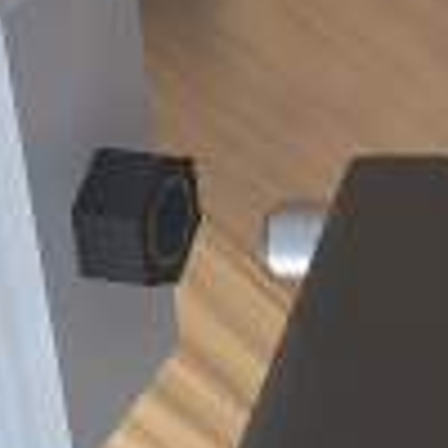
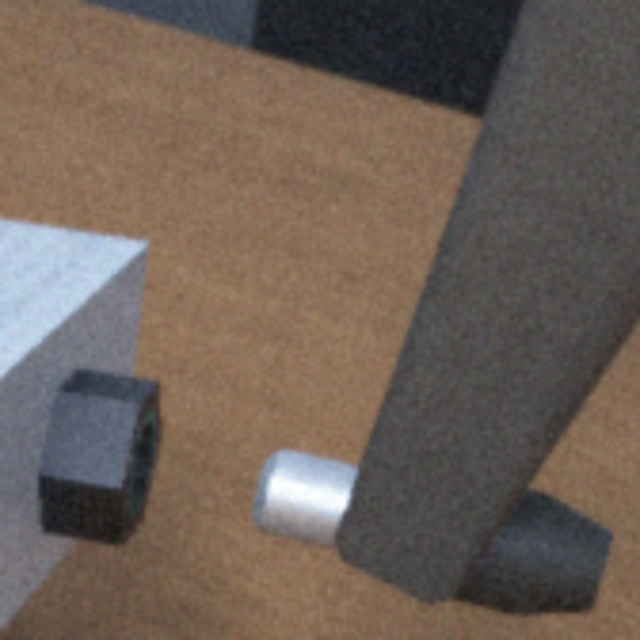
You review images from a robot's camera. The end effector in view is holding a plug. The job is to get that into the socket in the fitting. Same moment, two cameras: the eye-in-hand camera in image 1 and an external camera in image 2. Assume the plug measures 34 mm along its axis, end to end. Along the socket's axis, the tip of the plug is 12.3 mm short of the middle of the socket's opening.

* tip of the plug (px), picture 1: (269, 237)
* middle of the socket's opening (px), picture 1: (171, 220)
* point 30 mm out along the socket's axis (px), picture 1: (416, 251)
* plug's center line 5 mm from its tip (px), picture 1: (310, 238)
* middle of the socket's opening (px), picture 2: (141, 464)
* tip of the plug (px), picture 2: (259, 487)
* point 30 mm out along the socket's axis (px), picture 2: (437, 516)
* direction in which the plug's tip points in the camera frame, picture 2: [-0.95, -0.26, 0.18]
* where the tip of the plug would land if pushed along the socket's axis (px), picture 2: (140, 466)
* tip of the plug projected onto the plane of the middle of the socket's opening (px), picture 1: (172, 224)
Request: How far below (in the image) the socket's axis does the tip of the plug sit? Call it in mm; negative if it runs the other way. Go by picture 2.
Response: 0.3
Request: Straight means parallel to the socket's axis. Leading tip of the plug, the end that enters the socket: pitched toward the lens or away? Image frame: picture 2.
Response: Toward the lens
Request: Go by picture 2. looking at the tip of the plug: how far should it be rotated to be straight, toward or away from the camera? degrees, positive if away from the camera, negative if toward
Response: +4°
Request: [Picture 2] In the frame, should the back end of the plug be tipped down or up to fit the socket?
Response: up
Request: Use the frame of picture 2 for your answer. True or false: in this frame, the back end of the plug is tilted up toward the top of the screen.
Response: False
